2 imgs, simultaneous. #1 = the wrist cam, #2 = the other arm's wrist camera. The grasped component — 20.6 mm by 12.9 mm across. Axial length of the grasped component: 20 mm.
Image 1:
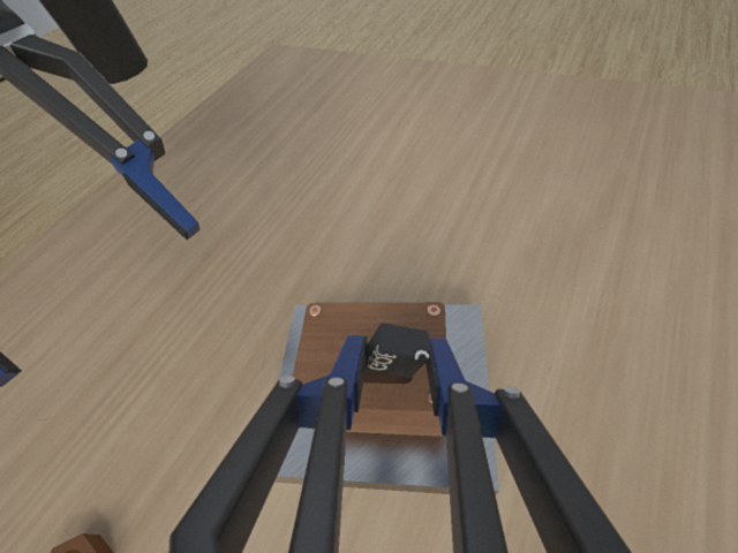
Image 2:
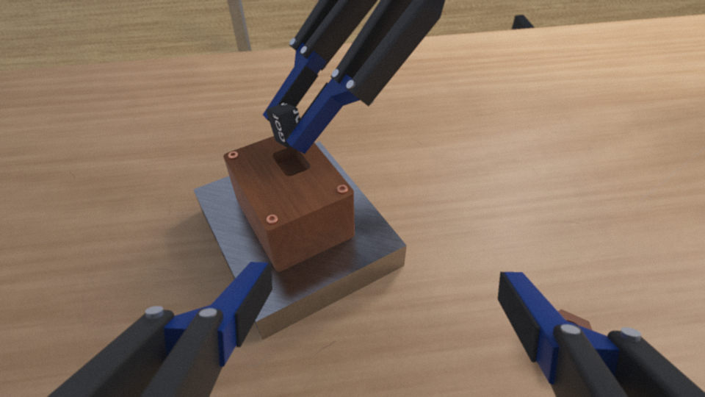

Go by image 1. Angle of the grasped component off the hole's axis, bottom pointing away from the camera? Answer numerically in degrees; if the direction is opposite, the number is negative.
6
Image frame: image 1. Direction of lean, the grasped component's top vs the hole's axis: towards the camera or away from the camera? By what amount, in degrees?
Towards, 6 degrees
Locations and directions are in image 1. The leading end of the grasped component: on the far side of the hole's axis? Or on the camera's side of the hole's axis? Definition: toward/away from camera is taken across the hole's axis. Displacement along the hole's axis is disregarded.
Camera's side
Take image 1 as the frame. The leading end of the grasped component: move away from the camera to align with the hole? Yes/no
Yes
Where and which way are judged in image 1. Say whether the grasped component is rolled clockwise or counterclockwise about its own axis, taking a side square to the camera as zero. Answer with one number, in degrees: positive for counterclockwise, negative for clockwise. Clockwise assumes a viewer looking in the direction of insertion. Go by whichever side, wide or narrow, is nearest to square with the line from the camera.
34
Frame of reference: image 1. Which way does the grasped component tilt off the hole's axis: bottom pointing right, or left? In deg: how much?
Left, 22 degrees
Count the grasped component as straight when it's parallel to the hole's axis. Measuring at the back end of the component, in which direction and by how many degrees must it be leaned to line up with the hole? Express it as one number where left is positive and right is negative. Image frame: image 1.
+22°
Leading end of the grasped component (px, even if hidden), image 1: (389, 360)
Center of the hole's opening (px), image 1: (386, 365)
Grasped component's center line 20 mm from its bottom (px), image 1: (404, 340)
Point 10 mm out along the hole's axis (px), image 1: (383, 356)
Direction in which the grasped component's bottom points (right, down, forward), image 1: [-0.26, 0.54, 0.80]
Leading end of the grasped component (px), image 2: (290, 141)
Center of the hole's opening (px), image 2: (291, 160)
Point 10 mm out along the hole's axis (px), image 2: (289, 148)
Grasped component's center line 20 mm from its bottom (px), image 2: (281, 108)
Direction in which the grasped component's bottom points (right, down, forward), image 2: [0.21, 0.87, 0.45]
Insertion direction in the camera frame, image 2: [0.02, 0.68, 0.73]
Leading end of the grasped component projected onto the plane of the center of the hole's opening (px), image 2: (293, 156)
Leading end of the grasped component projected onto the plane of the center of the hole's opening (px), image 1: (391, 371)
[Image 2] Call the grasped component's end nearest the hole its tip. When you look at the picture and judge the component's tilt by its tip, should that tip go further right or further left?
The tip should go further left.
